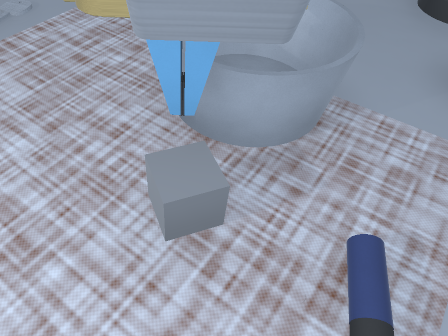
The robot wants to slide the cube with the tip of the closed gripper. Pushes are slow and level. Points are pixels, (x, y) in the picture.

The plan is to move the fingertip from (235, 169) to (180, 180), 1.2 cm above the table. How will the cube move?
It slides, and turns counterclockwise by about 45° (seen from above).
